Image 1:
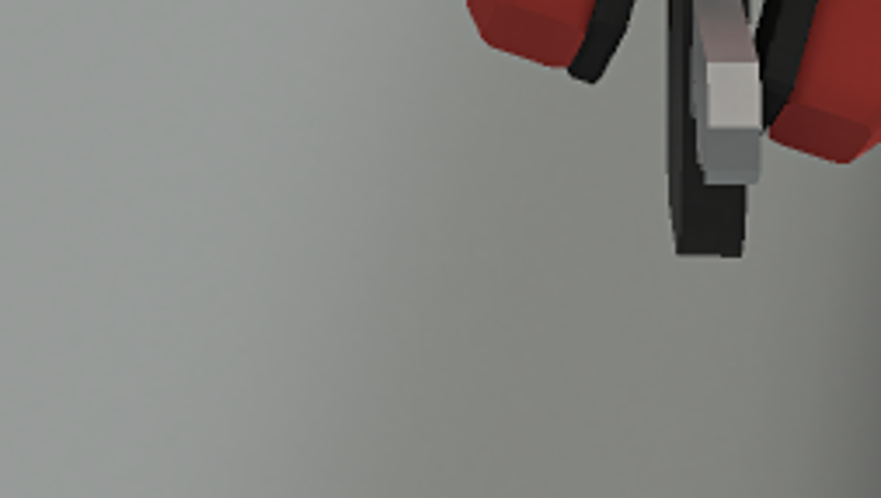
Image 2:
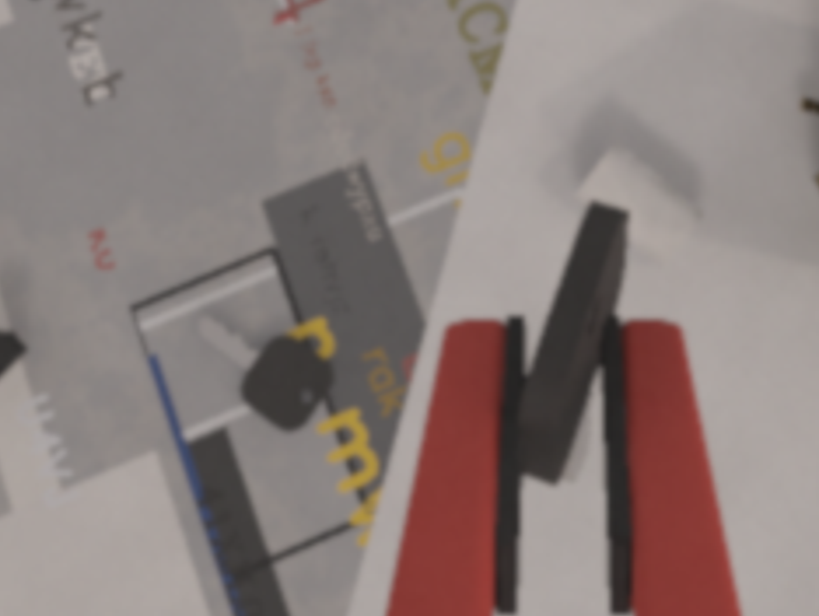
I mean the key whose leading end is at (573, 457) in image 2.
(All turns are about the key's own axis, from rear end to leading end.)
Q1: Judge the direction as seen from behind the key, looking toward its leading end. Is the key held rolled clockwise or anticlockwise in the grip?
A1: clockwise
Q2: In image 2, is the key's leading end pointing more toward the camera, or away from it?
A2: away
